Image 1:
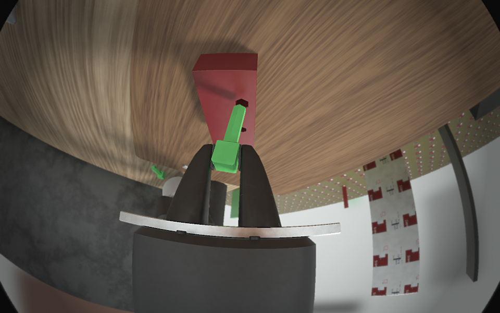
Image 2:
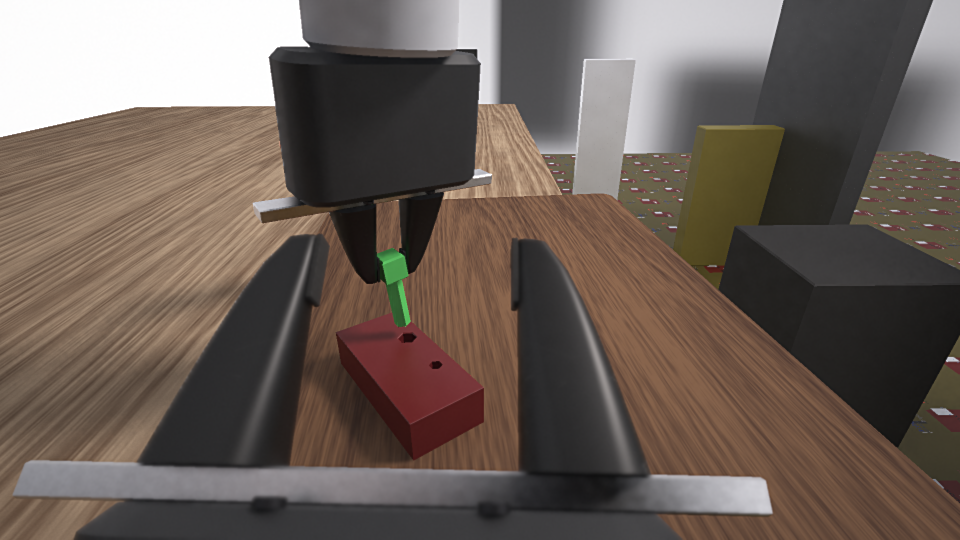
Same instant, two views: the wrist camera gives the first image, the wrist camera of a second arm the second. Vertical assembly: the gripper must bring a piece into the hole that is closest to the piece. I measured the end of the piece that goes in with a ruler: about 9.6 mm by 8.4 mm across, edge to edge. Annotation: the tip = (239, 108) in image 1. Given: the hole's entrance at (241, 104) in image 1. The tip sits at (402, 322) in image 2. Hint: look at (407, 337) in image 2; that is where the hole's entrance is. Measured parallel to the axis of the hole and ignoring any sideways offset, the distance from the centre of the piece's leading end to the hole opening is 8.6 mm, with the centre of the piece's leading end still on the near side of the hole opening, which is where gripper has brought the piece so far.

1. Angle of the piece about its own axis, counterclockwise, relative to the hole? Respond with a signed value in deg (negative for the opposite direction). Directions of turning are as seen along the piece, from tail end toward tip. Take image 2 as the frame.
0

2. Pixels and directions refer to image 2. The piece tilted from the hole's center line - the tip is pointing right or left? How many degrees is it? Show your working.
Tip at (402, 322)
30 mm back along its center line: (393, 281)
If it were straight, that would be at (398, 279)
The difference has a component of 5.1 px left
At about 1.77 px/mm, that's 5.1 / 1.77 = 2.9 mm
Its tail end leans asin(2.9 / 30) = 6° that way, so its tip points right
=> right, 6 degrees

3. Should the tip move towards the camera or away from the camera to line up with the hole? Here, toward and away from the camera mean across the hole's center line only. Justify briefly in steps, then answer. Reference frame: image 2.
Image 2: tip at (402, 322), hole at (407, 337)
Image 1: tip at (239, 108), hole at (241, 104)
Let g be the gap along the axis, d the offset away from image 2's camera, and s the offset to the right in image 2
s ≈ -1.9 mm
In image 2 it looks 9.0 mm out along the axis: 0.82 g + 0.57 d = 9.0
In image 1 it looks 3.4 mm out along the axis: 0.71 g - 0.67 d + 0.22 s = 3.4
Solving: g = 8.6 mm, d = 3.4 mm
=> towards

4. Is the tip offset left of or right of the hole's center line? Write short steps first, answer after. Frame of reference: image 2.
Tip at (402, 322), hole at (407, 337)
Gap along the axis ≈ 8.6 mm
Pushed straight in, it lands at (403, 334)
Its miss has a component of 3.2 px left
Scale that way ≈ 1.66 px/mm
Offset = 3.2 / 1.66 = 1.9 mm
=> left

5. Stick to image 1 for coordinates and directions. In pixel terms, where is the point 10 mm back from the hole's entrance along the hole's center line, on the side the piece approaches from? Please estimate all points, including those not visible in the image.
(240, 113)

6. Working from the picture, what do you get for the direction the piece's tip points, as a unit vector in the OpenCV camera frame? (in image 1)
[0.17, -0.87, 0.46]

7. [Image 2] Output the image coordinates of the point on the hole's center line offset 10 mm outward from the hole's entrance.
(406, 323)

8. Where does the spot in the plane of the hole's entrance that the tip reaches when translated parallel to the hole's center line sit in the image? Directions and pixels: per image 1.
(240, 100)
